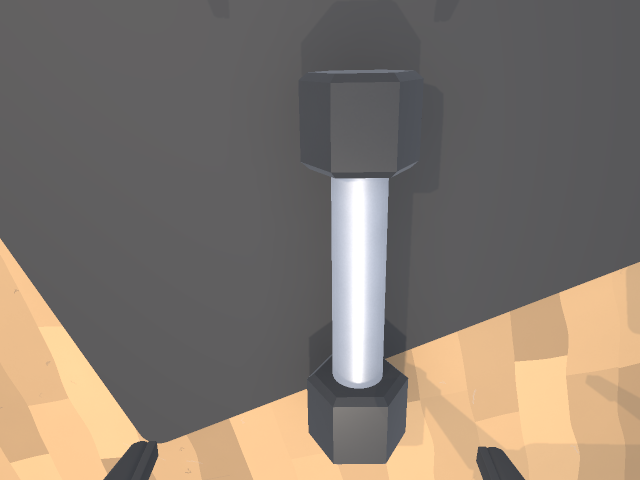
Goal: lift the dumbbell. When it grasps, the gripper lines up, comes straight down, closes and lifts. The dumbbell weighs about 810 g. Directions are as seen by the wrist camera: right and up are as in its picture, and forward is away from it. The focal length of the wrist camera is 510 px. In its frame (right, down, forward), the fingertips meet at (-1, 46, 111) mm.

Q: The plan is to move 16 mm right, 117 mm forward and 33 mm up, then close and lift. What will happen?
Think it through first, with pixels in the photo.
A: Open fingertips: (276, 266) and (431, 268)
Their height above the table: 20 mm
Way in: clear.
The fingers overlap it by 13 mm from their tips.
Width at the pads: 23 mm
Once gripped, the pads press on it head-on.
Weight: about 810 g
Center of mass: (358, 278), 5 mm horizontally from the middle of where it's gripped
The pads can hold that.
Answer: It's held firmly, and lifts cleanly.

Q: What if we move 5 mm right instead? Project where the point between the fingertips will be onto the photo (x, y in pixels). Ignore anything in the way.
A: (338, 448)

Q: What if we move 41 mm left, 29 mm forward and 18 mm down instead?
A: (167, 471)

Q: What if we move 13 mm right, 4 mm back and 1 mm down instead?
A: (377, 462)
